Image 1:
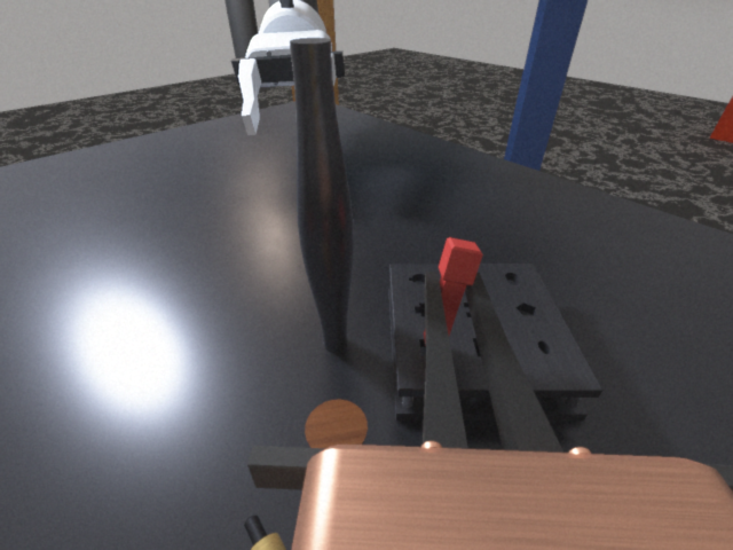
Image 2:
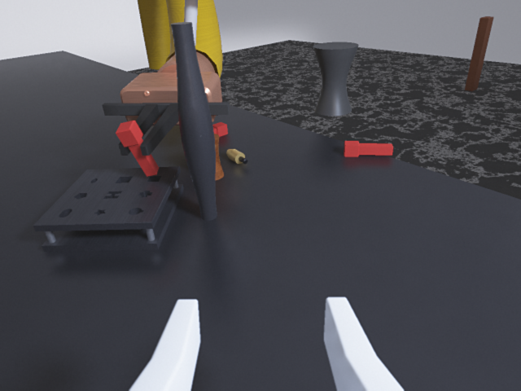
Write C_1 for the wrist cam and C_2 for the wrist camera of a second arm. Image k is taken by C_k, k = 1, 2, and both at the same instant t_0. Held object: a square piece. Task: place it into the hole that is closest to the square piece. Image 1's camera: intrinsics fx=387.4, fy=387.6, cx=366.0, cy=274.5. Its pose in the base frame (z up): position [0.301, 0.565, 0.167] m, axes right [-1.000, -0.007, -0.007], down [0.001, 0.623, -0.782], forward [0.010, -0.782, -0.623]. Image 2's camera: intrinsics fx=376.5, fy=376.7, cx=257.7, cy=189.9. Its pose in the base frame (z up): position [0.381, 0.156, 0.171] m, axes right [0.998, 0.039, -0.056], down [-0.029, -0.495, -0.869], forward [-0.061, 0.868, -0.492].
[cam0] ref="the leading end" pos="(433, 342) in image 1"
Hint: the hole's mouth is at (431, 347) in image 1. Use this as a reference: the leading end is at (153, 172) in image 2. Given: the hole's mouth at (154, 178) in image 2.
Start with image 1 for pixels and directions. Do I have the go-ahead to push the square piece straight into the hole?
No. Swing the square piece's upper end 8° left and 16° towards the camera, pivoting on its leading end. Roll it 3° counterclockwise, as seen from its upper end. Move the square piece 0.8 mm left and 1.6 mm away from the camera. Then push it straight in.
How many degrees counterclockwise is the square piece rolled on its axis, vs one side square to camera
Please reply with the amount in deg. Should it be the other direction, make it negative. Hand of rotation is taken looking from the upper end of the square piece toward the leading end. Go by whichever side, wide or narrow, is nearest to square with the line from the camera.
17
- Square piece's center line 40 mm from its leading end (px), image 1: (458, 264)
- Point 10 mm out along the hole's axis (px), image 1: (433, 332)
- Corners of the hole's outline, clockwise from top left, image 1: (419, 339), (440, 339), (443, 355), (421, 355)
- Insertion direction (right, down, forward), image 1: [0.01, 0.78, 0.62]
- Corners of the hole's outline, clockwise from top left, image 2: (150, 176), (161, 175), (158, 181), (146, 181)
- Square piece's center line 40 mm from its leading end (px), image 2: (130, 135)
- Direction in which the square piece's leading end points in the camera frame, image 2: [0.26, 0.70, 0.66]
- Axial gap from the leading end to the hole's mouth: 5.3 mm
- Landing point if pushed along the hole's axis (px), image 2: (154, 177)
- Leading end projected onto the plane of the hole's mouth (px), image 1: (432, 350)
